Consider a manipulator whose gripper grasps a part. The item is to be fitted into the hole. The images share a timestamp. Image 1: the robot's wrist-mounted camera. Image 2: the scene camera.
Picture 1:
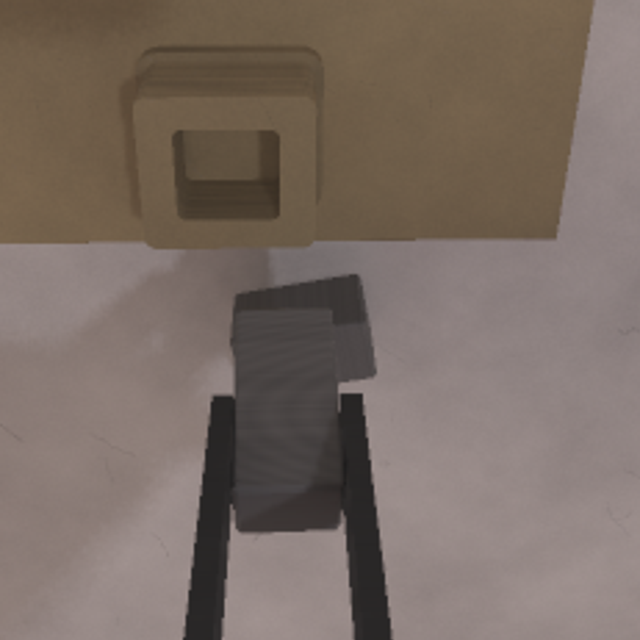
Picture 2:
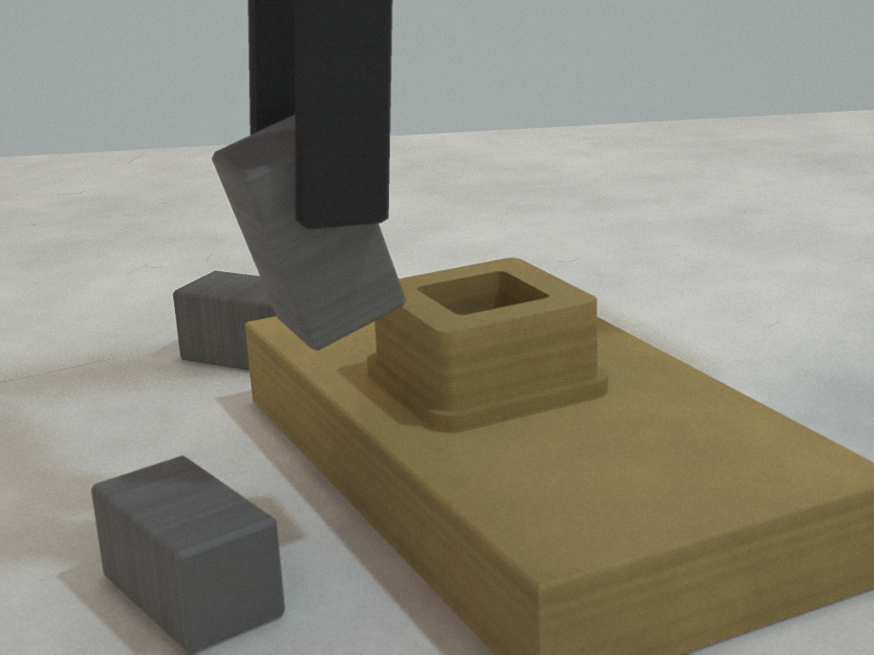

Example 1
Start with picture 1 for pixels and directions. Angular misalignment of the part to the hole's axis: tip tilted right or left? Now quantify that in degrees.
left, 2°

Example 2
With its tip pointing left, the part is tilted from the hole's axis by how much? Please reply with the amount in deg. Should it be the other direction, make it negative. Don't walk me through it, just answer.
+2

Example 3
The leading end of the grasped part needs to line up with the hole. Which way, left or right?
left

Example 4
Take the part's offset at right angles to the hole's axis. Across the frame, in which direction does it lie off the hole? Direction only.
right

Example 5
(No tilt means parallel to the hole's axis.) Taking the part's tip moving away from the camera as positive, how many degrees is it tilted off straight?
-17°

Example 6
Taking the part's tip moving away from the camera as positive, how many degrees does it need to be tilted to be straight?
17°

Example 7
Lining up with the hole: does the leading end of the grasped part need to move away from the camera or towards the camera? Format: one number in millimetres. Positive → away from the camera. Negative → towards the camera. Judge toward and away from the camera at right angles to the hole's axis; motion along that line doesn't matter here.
-32.4

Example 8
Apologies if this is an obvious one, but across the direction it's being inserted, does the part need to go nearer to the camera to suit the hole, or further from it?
nearer
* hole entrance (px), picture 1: (227, 176)
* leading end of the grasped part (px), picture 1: (283, 331)
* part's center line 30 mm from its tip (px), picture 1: (288, 490)
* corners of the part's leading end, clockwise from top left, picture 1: (240, 309), (327, 306), (324, 351), (242, 354)
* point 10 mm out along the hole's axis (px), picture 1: (223, 206)
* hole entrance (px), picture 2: (481, 292)
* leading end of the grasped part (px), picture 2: (342, 313)
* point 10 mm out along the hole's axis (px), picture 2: (480, 242)
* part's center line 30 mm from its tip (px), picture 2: (283, 161)
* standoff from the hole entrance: 5.3 mm
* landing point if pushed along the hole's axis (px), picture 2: (344, 341)
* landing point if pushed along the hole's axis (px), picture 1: (283, 313)

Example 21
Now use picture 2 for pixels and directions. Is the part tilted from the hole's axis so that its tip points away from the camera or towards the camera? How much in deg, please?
away, 8°

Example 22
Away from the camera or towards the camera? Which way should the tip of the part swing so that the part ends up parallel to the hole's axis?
towards
